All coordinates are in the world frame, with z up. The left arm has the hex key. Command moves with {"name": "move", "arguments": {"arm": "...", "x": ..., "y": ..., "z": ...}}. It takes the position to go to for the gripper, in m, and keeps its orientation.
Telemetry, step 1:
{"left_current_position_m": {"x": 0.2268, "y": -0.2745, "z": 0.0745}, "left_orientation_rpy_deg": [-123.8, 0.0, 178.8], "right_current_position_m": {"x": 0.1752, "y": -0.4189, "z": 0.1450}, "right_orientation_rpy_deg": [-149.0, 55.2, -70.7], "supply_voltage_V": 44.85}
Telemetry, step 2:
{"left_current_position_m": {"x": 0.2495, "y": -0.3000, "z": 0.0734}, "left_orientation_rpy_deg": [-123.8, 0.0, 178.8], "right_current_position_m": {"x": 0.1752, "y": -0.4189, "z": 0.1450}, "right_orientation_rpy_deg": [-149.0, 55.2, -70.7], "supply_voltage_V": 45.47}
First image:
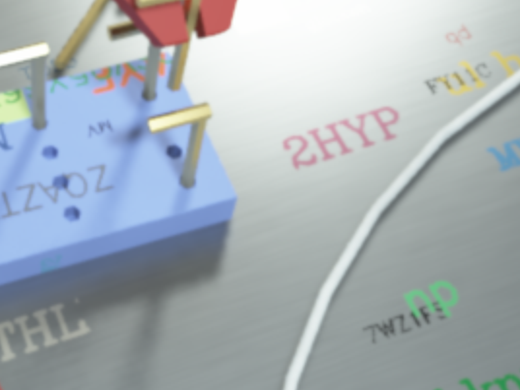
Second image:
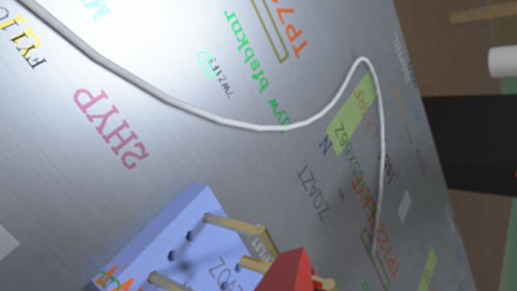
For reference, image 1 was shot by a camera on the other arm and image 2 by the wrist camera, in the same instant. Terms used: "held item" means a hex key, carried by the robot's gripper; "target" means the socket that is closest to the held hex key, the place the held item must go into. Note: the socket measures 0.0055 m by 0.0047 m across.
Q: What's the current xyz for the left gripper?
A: {"x": 0.2495, "y": -0.3000, "z": 0.0734}
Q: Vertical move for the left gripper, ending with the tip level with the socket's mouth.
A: {"name": "move", "arguments": {"arm": "left", "x": 0.2495, "y": -0.3000, "z": 0.0395}}
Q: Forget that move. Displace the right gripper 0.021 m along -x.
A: {"name": "move", "arguments": {"arm": "right", "x": 0.1542, "y": -0.4189, "z": 0.1450}}
